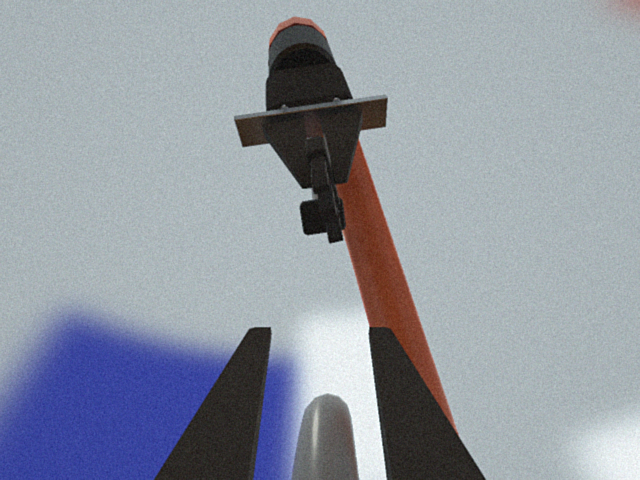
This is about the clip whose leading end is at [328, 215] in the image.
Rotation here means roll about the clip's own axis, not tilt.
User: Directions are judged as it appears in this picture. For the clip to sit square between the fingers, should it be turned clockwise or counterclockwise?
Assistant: clockwise
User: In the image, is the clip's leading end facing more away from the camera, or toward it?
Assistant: toward
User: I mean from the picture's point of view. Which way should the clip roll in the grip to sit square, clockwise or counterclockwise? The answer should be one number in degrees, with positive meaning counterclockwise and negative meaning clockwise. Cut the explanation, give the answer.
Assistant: -8
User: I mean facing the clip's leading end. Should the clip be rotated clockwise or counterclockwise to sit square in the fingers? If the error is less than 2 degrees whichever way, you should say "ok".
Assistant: clockwise
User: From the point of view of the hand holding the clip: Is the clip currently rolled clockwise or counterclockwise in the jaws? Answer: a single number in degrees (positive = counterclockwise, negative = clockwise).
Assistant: -8
